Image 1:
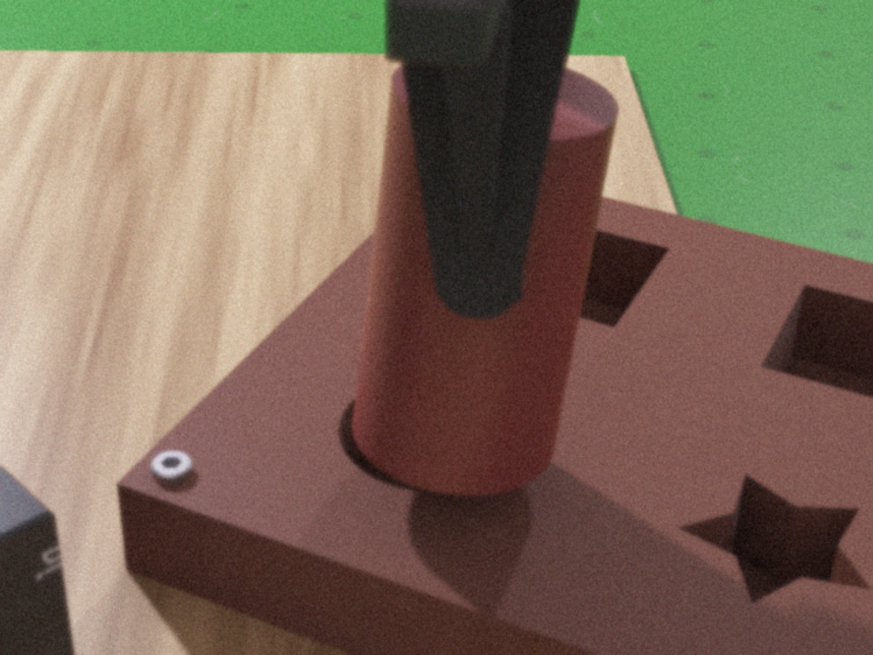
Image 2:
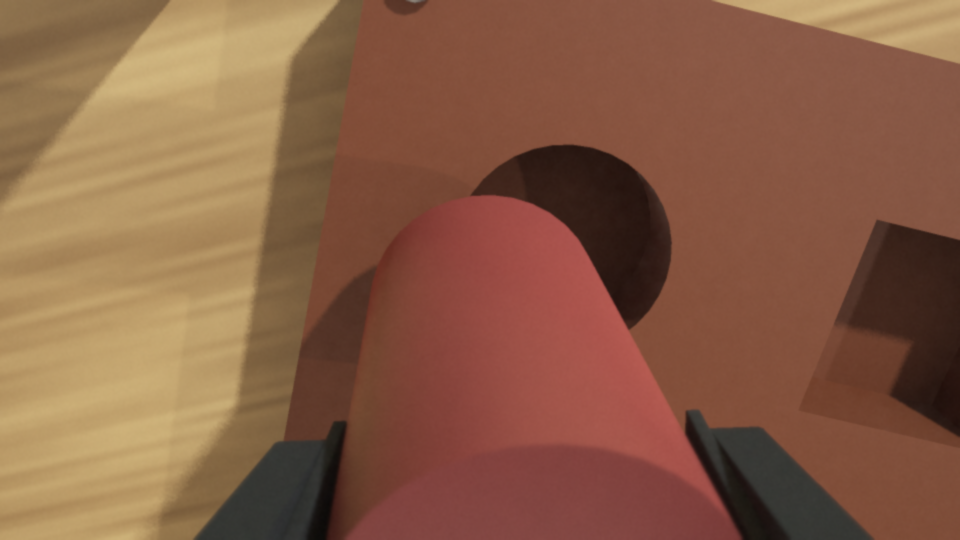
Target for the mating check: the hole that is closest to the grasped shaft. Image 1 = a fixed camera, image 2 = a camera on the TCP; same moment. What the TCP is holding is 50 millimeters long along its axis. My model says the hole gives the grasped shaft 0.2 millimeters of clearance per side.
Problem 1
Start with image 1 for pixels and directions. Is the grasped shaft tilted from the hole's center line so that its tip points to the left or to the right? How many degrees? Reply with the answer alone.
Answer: left, 5.1 deg

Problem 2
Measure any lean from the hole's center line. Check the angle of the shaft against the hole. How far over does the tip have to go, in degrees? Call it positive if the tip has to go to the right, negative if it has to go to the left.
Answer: +5.1°

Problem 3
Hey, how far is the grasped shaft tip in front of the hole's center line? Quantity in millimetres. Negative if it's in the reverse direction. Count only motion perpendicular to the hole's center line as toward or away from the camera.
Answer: +10.5

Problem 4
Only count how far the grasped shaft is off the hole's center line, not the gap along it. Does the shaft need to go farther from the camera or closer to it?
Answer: Farther from the camera, by 10.5 mm.

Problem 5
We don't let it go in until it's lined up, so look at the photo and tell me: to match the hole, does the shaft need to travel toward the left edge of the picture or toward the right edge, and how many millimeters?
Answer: Toward the left edge, 2.5 mm

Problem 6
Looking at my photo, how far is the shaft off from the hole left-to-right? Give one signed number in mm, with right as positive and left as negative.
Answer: +2.5 mm

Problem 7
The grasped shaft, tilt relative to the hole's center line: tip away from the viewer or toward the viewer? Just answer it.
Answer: toward

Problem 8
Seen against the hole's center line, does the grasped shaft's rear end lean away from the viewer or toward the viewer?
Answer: away

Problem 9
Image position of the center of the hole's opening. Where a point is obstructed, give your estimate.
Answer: (435, 430)

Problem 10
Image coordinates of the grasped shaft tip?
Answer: (453, 434)

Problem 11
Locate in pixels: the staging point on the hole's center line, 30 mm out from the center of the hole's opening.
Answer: (442, 253)

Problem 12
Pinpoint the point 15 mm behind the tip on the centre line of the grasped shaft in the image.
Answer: (467, 340)

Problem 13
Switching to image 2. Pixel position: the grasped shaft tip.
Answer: (484, 304)

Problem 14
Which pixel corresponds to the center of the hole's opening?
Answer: (562, 253)

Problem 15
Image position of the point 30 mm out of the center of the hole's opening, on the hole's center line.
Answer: (586, 343)

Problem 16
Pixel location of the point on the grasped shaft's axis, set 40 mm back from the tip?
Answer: (519, 523)

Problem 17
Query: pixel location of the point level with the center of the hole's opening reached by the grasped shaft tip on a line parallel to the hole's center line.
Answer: (485, 285)

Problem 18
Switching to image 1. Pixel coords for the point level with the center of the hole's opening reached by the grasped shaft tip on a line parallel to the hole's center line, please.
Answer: (451, 477)
